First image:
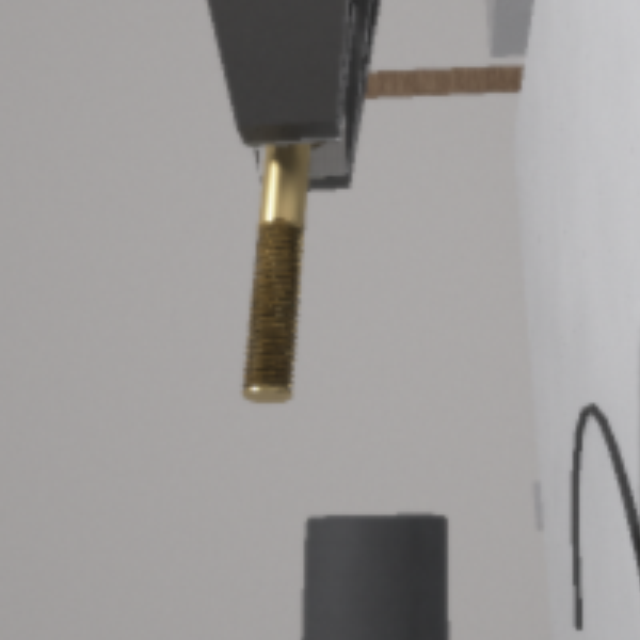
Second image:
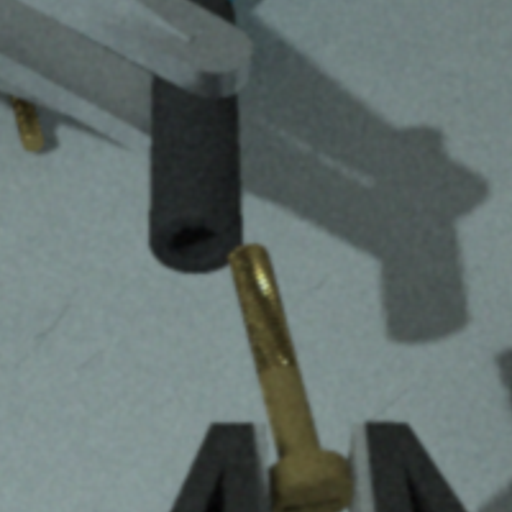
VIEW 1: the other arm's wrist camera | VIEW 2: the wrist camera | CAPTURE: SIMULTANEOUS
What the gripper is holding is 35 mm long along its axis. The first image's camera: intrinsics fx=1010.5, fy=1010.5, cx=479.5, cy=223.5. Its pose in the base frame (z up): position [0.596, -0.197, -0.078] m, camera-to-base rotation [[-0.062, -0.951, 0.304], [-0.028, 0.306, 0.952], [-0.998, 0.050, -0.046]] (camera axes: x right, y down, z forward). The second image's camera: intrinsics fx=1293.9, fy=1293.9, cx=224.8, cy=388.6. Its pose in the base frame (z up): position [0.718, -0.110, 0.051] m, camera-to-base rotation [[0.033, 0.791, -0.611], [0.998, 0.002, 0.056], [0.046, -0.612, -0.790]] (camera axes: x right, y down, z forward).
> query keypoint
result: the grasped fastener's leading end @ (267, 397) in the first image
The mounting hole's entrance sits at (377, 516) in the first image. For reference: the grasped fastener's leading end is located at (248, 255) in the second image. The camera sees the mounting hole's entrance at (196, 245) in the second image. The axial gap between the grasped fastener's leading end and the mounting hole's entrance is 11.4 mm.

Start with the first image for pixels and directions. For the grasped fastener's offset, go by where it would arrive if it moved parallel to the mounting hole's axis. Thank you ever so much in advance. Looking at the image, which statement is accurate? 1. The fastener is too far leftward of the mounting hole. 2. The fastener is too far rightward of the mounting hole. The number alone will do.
1
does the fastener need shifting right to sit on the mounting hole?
yes
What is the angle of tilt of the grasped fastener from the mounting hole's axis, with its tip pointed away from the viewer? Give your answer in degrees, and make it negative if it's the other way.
-10
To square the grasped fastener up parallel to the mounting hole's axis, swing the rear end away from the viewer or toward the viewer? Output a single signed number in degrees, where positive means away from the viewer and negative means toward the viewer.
-10
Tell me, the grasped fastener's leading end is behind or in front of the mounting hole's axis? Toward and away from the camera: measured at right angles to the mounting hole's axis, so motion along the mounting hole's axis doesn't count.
Behind
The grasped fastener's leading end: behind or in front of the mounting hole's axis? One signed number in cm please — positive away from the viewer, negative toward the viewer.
0.72
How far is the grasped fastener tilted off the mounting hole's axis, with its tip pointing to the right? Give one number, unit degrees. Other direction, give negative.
-2
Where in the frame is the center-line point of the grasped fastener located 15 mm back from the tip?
(279, 256)
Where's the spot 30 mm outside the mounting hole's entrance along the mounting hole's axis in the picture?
(381, 194)
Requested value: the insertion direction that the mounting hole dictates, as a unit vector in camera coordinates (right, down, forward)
[0.02, 0.96, -0.29]
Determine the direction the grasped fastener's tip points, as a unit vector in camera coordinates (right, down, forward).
[0.01, 0.89, -0.45]
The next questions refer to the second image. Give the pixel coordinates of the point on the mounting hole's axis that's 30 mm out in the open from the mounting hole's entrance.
(197, 437)
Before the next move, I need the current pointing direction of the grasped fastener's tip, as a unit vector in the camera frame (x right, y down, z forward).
[-0.19, -0.81, 0.55]
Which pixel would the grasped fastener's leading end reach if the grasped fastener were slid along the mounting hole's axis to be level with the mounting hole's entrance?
(245, 186)
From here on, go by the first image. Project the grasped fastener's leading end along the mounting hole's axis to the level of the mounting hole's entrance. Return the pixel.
(261, 519)
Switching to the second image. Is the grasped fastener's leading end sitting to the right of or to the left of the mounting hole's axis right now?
Right
